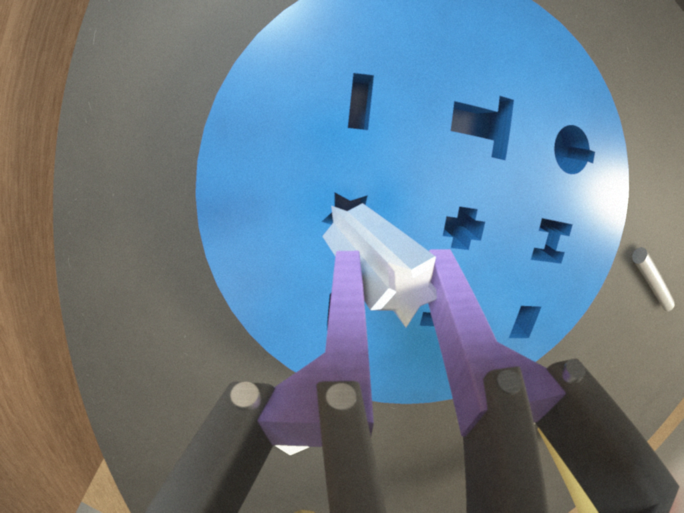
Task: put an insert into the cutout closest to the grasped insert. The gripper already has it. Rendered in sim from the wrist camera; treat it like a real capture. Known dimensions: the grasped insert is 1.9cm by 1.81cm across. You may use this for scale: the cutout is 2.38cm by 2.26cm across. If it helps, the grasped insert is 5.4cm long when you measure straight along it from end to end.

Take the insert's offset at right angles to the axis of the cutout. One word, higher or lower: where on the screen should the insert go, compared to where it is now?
lower

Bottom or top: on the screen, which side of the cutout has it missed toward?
top

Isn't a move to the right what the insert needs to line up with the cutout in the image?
Yes

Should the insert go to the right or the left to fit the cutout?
It should go to the right.

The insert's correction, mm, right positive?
2 mm

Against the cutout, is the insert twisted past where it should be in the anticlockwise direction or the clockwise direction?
anticlockwise

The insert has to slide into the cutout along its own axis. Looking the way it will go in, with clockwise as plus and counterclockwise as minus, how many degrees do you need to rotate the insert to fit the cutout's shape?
+7°

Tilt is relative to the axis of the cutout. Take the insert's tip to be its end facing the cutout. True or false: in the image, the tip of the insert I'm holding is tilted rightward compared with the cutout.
False
